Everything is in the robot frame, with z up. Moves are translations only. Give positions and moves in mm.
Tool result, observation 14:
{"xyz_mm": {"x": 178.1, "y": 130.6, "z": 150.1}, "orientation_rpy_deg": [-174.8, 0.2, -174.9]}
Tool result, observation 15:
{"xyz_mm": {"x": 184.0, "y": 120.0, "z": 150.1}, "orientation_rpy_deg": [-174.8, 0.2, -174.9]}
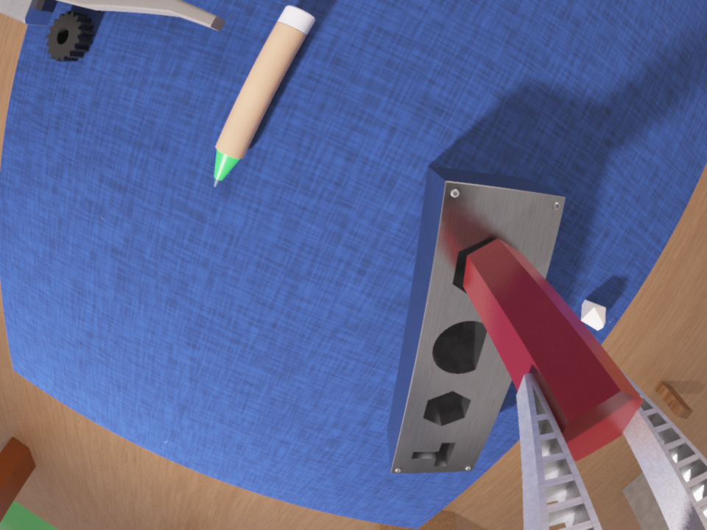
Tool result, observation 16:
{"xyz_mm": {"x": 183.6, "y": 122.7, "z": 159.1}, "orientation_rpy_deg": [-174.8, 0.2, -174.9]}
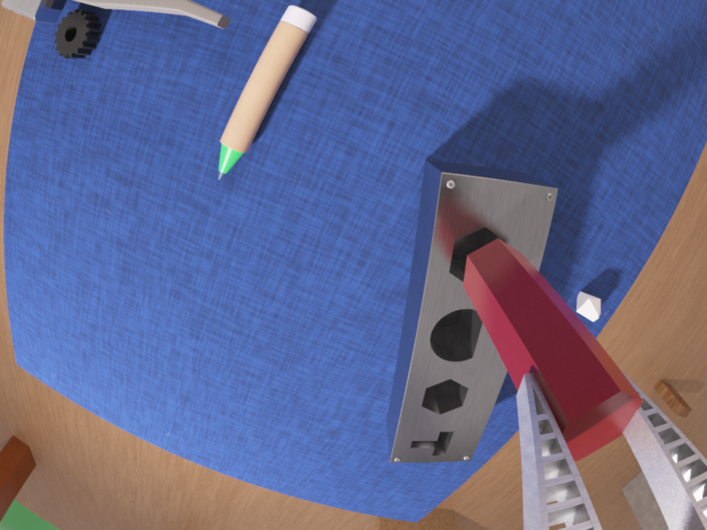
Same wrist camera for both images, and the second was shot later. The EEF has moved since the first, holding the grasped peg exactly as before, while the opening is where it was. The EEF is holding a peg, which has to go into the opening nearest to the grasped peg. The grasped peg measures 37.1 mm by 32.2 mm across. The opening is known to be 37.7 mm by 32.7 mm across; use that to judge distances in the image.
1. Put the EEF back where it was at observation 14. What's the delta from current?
{"x": -5.5, "y": 7.9, "z": -9.0}
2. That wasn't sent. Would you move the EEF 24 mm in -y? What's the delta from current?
{"x": 0.0, "y": -24.0, "z": 0.0}
